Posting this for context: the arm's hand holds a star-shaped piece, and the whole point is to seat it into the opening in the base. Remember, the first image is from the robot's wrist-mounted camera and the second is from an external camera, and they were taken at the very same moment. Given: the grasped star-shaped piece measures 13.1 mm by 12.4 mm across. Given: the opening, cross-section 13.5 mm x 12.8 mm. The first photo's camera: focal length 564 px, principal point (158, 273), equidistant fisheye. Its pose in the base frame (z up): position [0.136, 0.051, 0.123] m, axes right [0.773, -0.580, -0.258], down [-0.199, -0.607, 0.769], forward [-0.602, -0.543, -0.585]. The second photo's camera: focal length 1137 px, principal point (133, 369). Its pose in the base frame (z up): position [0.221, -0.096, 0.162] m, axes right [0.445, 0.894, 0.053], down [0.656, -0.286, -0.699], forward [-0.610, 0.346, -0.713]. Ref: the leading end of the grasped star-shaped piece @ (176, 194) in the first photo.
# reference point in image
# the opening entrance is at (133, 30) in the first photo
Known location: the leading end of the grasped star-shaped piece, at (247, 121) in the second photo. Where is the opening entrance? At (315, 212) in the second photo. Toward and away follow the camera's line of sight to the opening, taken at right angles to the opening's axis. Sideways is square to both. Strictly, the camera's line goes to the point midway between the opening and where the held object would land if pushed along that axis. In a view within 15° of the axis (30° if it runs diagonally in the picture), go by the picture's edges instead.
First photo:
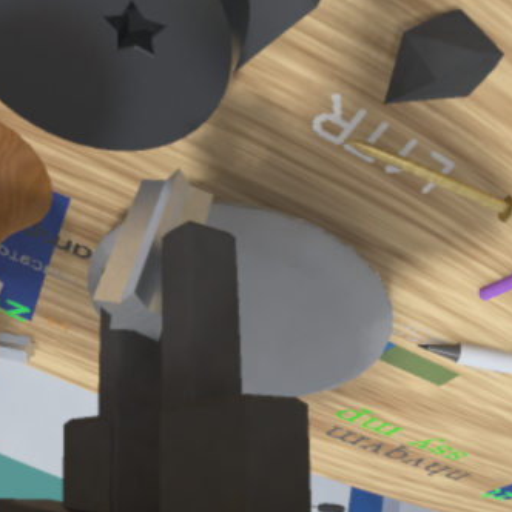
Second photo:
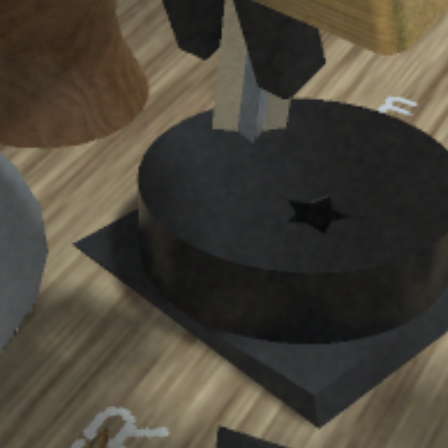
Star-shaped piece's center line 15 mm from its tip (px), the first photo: (154, 257)
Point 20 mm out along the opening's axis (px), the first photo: (95, 87)
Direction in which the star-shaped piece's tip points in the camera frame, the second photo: [-0.04, 0.71, 0.71]
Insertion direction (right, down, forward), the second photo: [0.02, 0.75, 0.66]
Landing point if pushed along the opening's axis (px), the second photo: (239, 260)
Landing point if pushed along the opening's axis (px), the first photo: (218, 95)

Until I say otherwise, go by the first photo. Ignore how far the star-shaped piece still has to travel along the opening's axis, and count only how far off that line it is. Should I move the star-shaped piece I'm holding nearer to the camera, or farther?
I should move it nearer.

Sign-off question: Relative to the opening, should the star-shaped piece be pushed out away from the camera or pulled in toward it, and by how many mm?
In toward the camera, 5.2 mm

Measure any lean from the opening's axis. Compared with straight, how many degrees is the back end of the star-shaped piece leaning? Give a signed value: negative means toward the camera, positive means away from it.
-4.9°

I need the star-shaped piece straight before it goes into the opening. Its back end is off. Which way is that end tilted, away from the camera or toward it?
Toward the camera.

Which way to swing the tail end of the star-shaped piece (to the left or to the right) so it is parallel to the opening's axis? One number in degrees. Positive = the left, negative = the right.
1.5

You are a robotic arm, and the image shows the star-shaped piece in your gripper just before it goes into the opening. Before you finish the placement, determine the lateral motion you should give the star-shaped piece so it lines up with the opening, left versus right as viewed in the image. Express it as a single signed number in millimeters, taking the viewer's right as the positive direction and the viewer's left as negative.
-22.2 mm

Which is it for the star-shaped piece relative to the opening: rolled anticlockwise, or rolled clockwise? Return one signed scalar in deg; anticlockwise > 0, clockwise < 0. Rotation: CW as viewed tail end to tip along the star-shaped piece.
-2.1

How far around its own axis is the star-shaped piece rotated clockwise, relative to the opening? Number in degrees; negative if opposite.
2.1
